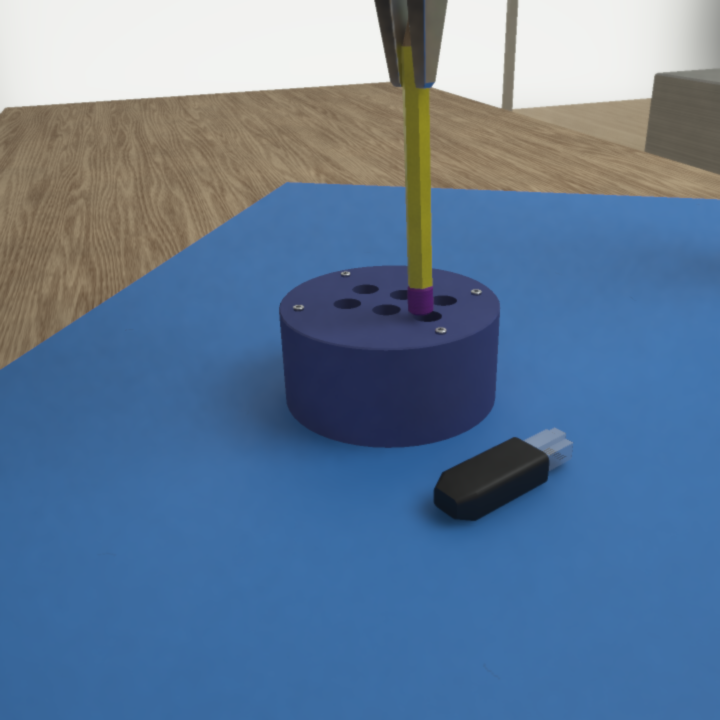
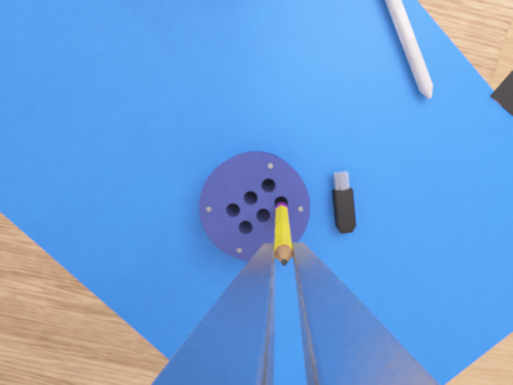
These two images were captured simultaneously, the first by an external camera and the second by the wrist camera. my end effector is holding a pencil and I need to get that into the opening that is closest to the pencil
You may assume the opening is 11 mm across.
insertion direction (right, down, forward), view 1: [0.03, 0.90, 0.44]
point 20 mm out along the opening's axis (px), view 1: (428, 265)
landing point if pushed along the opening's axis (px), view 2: (281, 207)
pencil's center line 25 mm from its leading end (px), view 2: (282, 216)
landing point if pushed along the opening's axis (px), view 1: (420, 318)
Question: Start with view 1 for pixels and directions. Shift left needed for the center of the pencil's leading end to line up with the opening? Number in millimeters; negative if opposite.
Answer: -2.5
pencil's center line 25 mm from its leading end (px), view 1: (419, 246)
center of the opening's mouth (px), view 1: (427, 316)
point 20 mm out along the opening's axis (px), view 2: (282, 209)
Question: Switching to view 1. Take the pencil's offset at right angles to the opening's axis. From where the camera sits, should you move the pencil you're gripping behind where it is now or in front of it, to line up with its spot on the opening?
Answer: Behind
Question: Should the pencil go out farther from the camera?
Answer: Yes
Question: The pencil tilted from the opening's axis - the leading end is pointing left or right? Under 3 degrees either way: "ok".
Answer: ok
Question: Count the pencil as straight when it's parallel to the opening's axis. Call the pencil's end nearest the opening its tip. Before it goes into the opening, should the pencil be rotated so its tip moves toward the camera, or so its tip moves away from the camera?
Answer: It should be rotated so its tip moves away from the camera.
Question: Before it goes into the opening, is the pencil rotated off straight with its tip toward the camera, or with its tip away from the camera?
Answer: It's rotated with its tip toward the camera.
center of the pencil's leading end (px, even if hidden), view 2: (281, 208)
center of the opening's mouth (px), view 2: (281, 203)
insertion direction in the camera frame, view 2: [0.01, -0.16, 0.99]
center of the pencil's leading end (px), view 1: (420, 312)
